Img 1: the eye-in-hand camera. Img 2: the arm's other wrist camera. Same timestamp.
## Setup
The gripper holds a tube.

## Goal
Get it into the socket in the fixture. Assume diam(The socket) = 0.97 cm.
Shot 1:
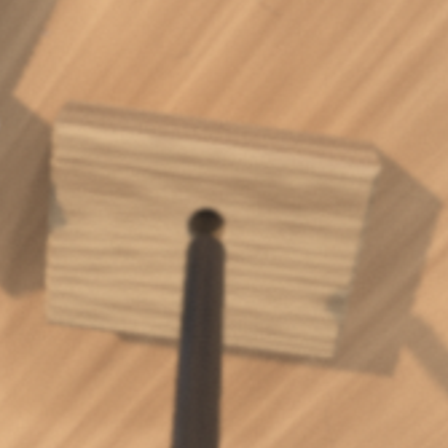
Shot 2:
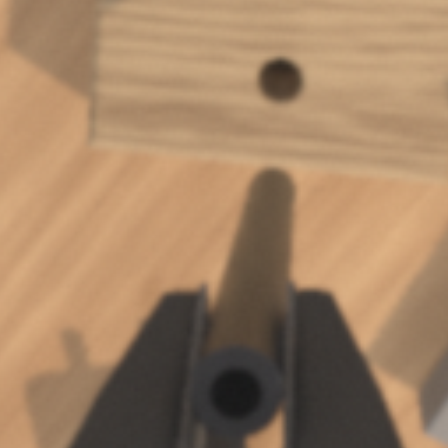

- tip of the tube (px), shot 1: (205, 252)
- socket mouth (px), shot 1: (206, 228)
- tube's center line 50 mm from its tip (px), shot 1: (196, 413)
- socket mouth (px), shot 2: (279, 80)
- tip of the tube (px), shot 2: (272, 190)
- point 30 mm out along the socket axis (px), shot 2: (275, 126)
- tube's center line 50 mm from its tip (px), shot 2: (263, 243)
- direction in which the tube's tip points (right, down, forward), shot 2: [-0.03, -0.10, 0.99]
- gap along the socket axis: 41 mm
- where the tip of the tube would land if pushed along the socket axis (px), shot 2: (278, 119)
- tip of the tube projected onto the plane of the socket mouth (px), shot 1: (209, 193)
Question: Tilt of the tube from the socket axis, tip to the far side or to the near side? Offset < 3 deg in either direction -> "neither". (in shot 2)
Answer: far side
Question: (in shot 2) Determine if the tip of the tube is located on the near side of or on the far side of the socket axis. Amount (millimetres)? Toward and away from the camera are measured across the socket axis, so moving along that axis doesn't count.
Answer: far side, 9 mm
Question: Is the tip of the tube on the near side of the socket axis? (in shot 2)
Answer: no
